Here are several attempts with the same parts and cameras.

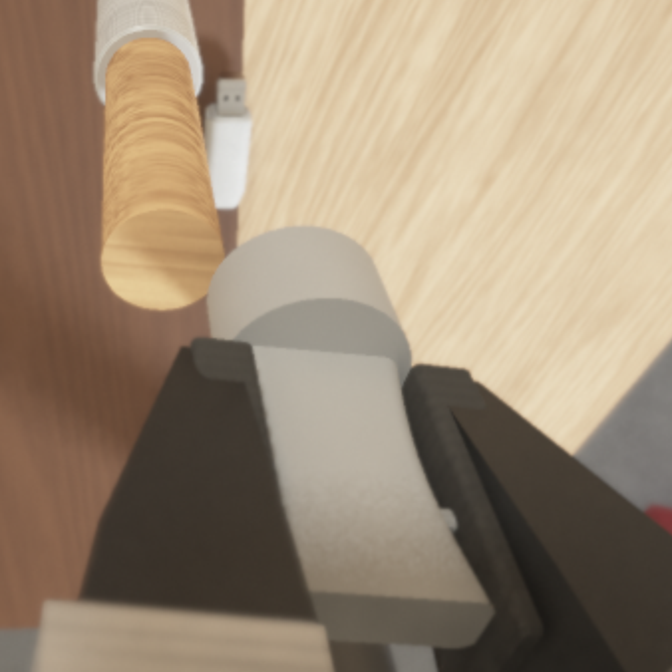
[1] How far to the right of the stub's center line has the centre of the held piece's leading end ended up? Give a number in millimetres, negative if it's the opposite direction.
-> 14.8
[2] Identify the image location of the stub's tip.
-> [162, 261]

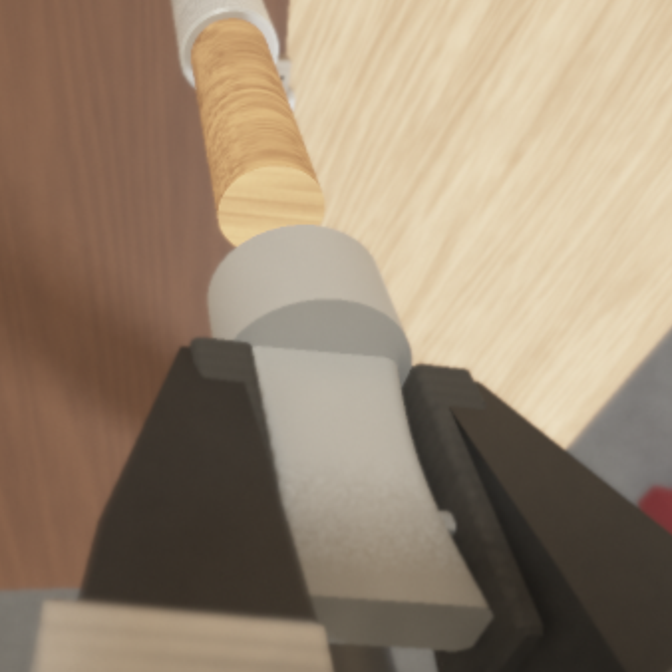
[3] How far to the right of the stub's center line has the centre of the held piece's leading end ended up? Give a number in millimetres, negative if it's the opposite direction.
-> 0.0
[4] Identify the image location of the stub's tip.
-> [271, 211]

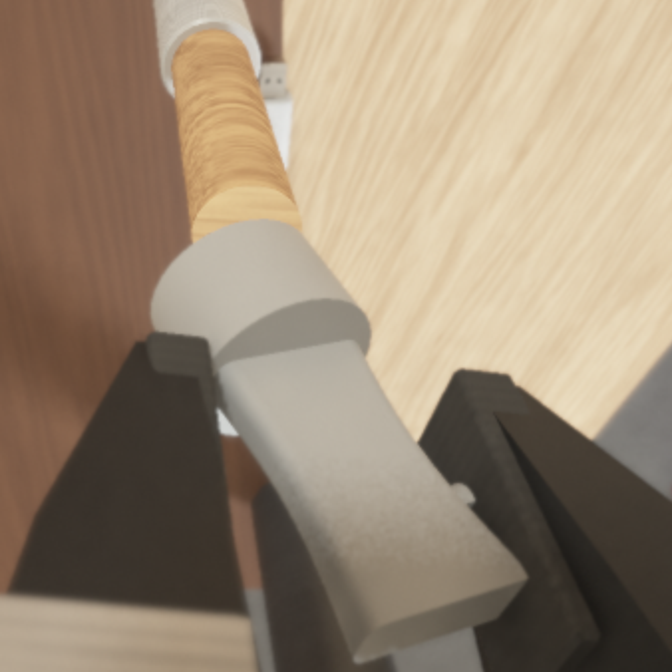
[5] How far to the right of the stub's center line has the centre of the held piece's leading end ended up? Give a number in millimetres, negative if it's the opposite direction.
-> -3.3
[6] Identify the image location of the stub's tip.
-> [246, 232]

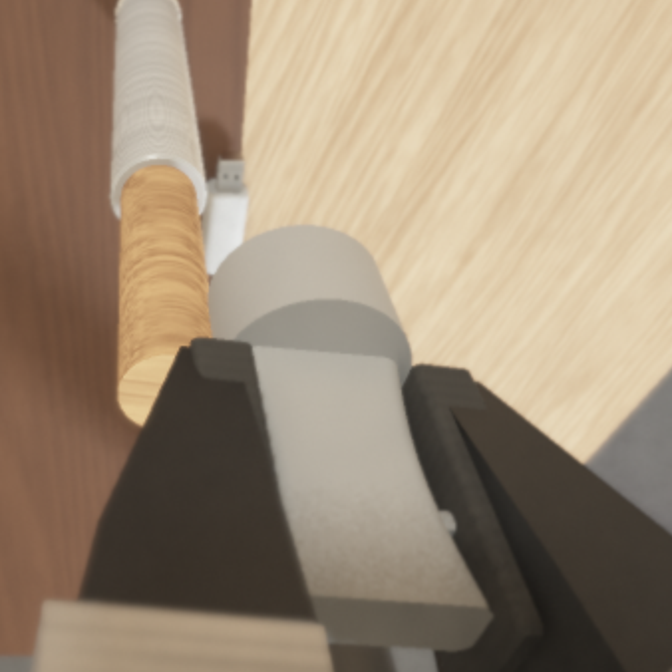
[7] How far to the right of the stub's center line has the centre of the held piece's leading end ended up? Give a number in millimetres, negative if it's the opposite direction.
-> 18.0
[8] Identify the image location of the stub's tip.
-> [170, 394]
